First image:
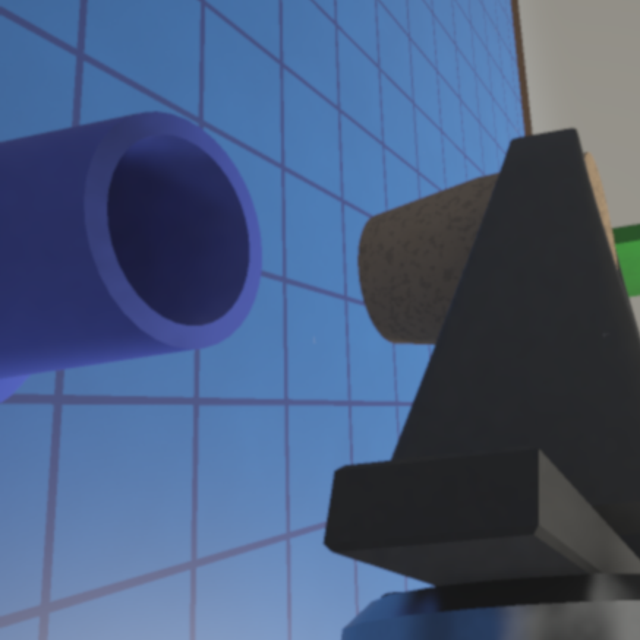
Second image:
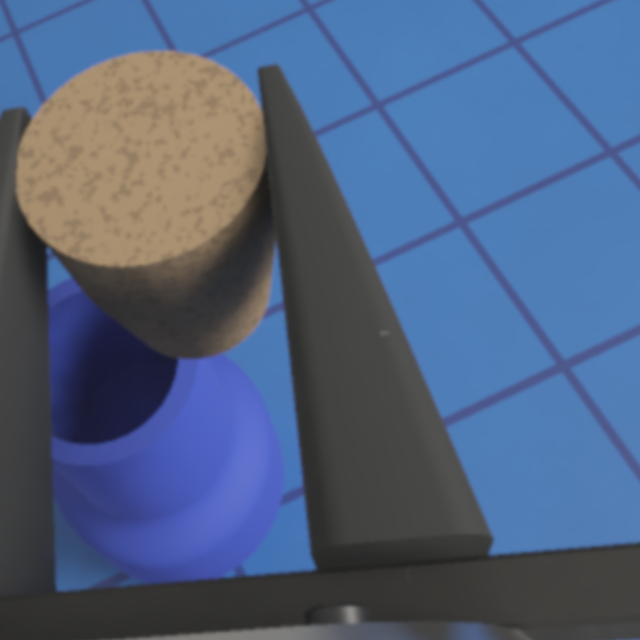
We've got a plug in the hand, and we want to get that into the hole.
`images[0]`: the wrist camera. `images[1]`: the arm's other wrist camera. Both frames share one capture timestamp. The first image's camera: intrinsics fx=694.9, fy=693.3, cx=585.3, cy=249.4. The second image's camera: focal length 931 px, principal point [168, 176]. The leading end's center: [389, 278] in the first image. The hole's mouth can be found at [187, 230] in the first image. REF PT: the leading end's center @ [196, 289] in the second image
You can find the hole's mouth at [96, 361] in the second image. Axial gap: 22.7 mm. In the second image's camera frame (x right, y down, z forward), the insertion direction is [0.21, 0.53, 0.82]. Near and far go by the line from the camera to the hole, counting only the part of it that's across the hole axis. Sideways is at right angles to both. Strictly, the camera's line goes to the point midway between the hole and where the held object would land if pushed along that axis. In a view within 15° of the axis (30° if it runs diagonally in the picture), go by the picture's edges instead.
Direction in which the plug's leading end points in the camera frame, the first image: [-0.98, 0.16, 0.14]
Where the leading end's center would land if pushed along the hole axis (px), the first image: [272, 297]
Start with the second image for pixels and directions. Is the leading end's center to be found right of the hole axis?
Yes
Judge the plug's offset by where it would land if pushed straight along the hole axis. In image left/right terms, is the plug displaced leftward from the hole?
No
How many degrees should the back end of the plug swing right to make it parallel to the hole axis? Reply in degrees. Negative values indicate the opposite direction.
0.0
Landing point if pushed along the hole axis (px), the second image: [220, 346]
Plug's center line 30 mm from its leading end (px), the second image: [153, 187]
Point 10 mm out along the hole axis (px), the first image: [246, 219]
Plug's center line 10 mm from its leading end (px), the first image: [443, 270]
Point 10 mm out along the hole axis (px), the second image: [80, 339]
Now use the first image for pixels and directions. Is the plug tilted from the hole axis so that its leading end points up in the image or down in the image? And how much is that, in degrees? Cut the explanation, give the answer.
0.0 degrees
